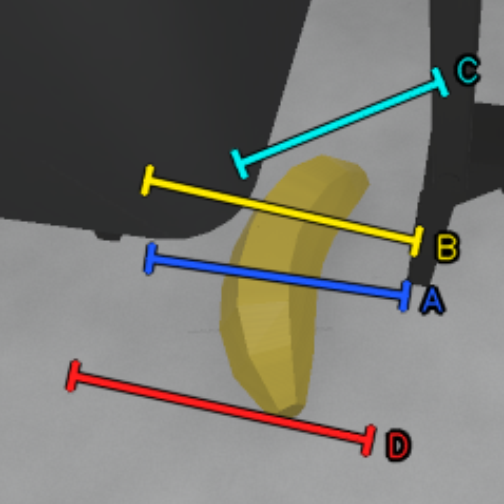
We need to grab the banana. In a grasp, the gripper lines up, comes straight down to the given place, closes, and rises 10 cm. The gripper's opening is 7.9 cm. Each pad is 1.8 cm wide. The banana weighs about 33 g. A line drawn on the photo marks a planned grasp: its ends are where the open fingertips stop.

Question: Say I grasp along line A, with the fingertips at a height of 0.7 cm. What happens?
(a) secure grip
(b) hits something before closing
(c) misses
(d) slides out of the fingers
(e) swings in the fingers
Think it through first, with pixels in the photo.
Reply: Open fingertips: [150, 258] and [404, 295]
Way in: clear.
The fingers overlap it by 1.7 cm from their tips.
Width at the pads: 2.7 cm
Once gripped, the pads press on it about 5° from head-on.
Weight: about 33 g
Center of mass: [289, 259], 0.6 cm horizontally from the middle of where it's gripped
The pads can hold that.
Answer: a
